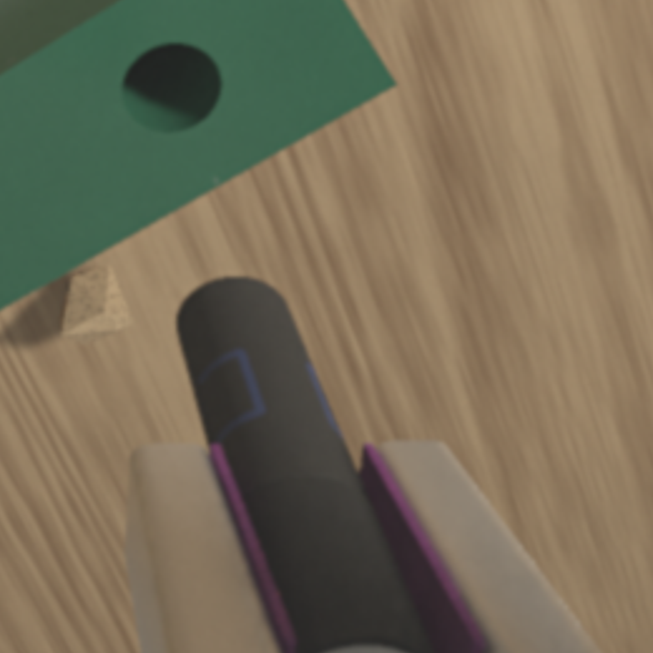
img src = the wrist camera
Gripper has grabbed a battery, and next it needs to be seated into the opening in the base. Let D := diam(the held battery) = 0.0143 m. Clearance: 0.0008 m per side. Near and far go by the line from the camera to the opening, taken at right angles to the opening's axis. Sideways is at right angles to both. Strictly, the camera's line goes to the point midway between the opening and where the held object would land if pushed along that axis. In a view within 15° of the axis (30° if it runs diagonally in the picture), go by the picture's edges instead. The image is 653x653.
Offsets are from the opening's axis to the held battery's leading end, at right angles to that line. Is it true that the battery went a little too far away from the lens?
Yes

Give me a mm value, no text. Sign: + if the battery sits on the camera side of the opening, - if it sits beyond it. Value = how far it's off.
-9.6

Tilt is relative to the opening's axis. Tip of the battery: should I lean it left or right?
Left.

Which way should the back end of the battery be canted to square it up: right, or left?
It should be canted right.

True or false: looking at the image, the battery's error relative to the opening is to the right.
False
